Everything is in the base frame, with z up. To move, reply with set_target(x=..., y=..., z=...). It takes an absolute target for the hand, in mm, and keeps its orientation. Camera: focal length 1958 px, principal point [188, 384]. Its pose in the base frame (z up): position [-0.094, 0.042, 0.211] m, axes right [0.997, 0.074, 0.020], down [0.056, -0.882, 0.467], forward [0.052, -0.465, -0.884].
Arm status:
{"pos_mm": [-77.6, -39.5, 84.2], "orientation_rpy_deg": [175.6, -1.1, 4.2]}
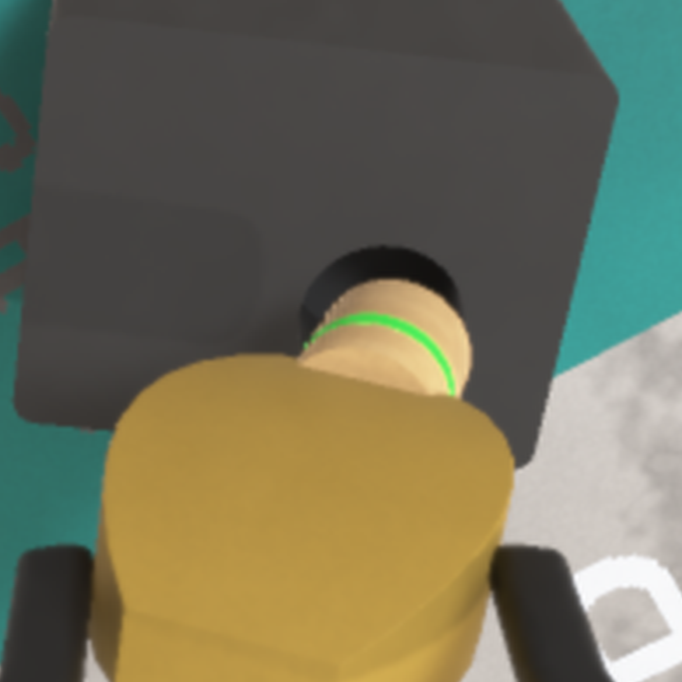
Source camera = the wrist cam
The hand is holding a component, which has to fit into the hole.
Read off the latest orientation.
[175.6, -1.1, 4.2]

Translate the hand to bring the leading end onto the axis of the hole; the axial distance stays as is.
set_target(x=-77.5, y=-42.1, z=84.2)

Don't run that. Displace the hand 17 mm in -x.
set_target(x=-94.6, y=-39.5, z=84.2)
